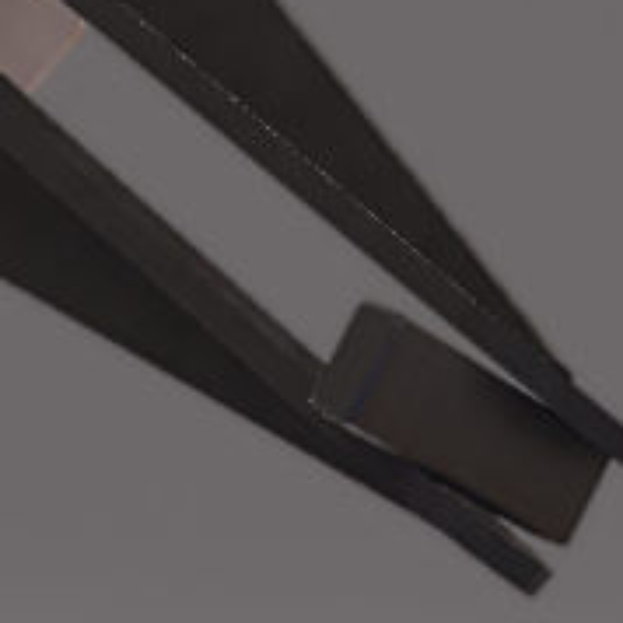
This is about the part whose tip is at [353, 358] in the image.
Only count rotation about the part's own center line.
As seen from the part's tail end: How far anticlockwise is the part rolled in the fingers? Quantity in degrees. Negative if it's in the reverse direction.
-13
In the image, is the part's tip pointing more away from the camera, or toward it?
toward
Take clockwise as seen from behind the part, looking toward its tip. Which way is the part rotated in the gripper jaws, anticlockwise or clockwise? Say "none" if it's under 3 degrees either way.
clockwise
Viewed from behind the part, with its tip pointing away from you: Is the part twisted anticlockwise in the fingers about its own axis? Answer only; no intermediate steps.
no
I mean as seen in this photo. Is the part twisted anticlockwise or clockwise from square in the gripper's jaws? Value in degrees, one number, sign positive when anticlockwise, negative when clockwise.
13
